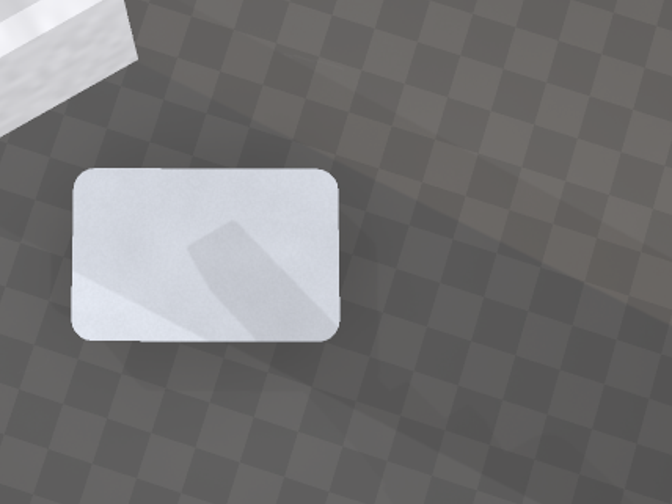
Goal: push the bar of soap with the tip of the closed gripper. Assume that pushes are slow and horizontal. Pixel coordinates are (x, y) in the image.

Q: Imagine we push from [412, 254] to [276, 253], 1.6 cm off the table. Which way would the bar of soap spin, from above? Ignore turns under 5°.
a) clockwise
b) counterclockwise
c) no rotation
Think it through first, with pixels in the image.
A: In the image, it goes mostly left.
The center of mass is at [204, 254].
The push's line passes through the center of mass.
Pushing left, through the center of mass, slides it with almost no turn.
Answer: c
